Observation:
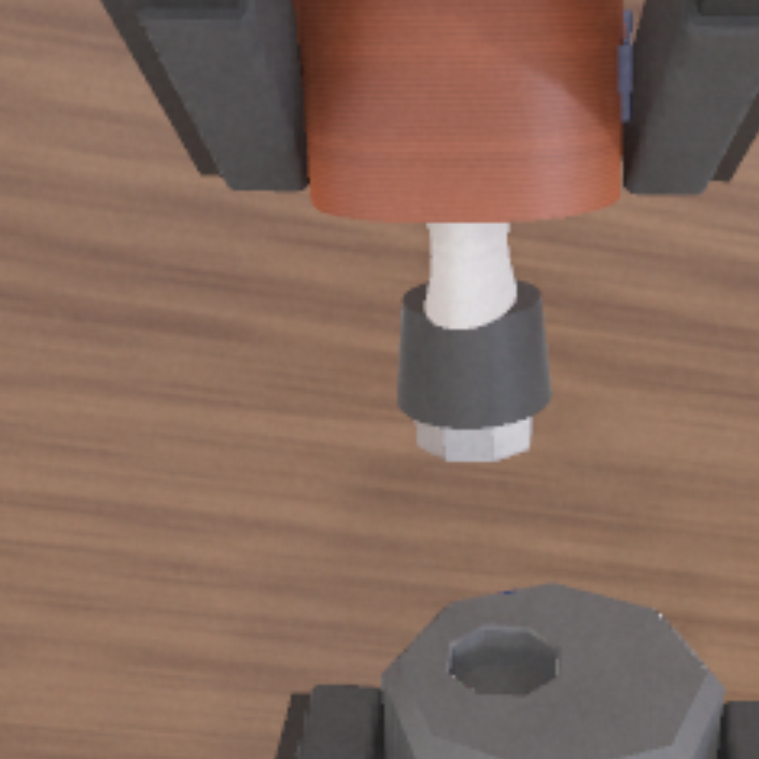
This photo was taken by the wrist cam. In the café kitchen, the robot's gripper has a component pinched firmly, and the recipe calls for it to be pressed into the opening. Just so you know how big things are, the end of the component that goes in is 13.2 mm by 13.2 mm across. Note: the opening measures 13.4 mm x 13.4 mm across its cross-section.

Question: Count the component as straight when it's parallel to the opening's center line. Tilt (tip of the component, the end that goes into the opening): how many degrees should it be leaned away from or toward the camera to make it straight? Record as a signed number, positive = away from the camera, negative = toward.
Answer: 3°

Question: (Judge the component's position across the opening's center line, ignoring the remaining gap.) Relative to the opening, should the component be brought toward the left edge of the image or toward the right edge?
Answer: It should be brought toward the right edge.

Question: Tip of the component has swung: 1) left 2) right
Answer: 2
